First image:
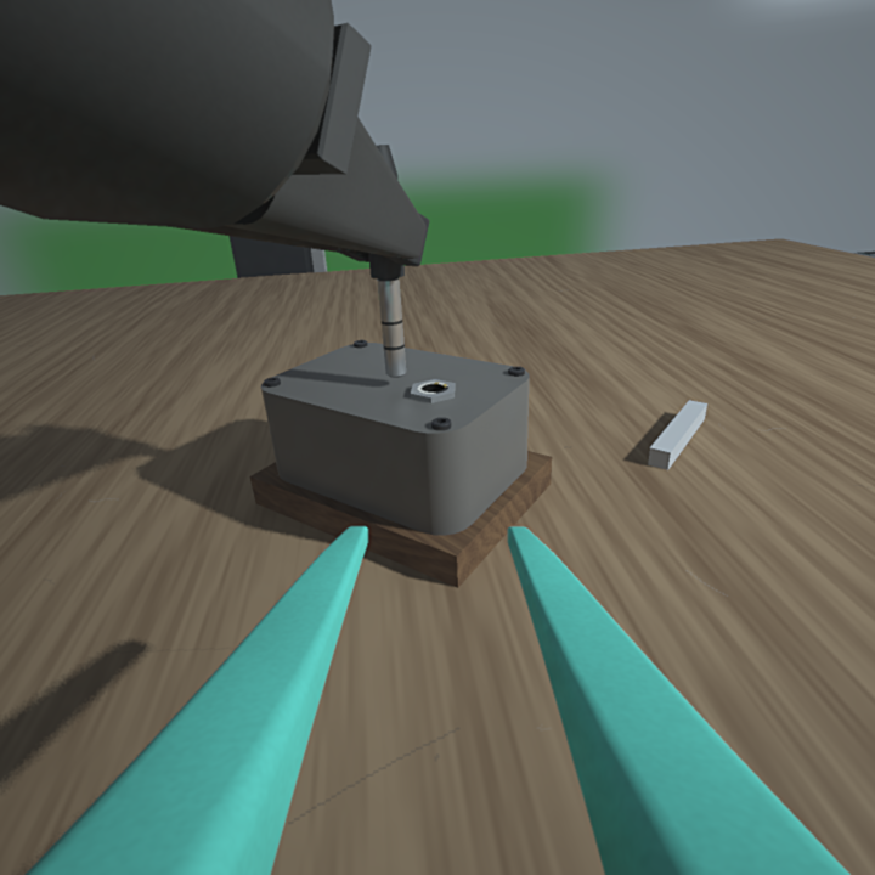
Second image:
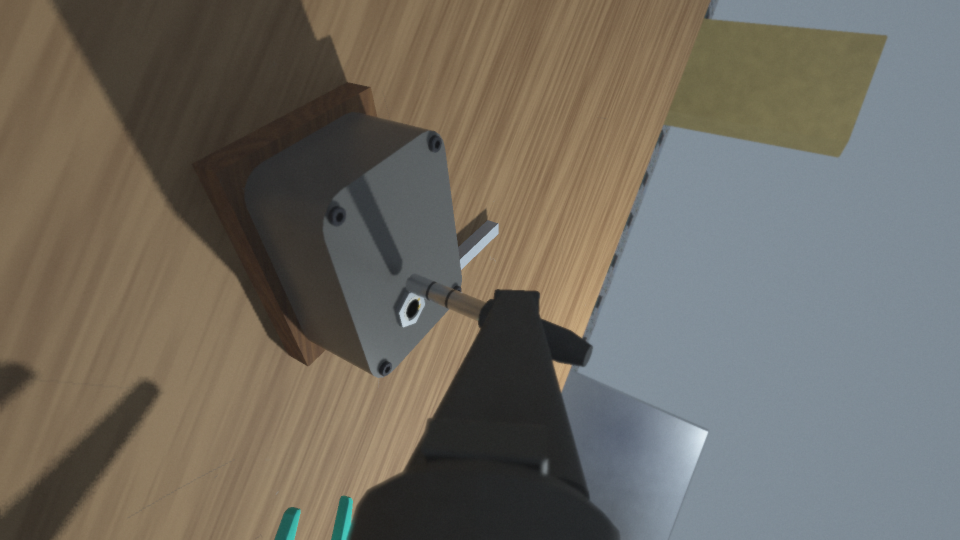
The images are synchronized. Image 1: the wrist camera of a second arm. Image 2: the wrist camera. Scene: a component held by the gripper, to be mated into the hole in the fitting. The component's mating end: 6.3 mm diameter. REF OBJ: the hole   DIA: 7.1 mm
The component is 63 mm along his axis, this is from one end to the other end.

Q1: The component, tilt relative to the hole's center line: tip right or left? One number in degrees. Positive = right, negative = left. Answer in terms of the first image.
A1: 0.0
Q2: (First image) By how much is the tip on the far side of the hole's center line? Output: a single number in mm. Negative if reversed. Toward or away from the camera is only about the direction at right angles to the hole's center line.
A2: 8
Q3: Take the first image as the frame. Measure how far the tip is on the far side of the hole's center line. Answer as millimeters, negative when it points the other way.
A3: 8
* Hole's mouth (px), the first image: x=433, y=388
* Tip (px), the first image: x=396, y=375
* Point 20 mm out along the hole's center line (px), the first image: x=429, y=321
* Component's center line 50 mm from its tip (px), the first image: x=381, y=199
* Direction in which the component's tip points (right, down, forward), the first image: [0.05, 0.89, 0.45]
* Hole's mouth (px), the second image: x=412, y=308
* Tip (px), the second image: x=410, y=281
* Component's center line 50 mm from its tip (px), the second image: x=546, y=338
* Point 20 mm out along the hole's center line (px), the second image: x=459, y=329
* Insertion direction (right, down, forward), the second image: [-0.84, -0.31, 0.45]
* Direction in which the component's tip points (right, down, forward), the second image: [-0.84, -0.31, 0.45]
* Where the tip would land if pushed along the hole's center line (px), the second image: x=406, y=280
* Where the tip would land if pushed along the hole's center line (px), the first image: x=396, y=380
